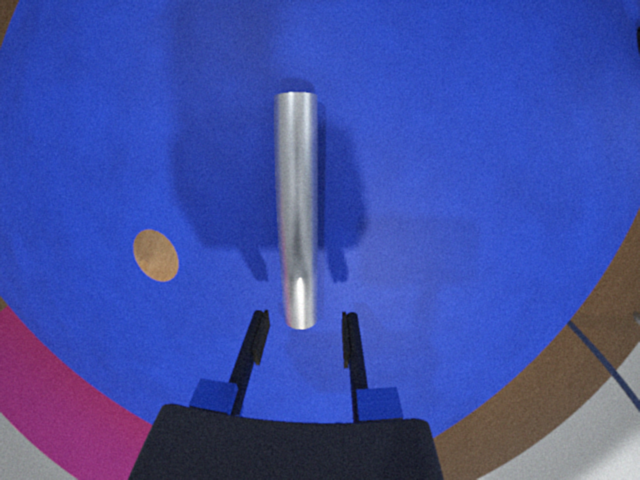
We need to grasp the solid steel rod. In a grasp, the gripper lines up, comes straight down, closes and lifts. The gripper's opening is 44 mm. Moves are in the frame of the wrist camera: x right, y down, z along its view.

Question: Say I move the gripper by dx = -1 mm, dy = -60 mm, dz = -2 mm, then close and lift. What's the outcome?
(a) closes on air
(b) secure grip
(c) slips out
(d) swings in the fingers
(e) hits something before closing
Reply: b

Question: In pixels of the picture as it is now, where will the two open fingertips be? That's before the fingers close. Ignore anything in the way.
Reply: [266, 218] and [341, 219]

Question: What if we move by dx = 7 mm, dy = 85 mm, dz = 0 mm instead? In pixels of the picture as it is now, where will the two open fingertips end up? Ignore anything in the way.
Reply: [285, 426] and [348, 427]

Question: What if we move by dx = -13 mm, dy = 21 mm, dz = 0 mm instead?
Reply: [251, 348] and [320, 351]
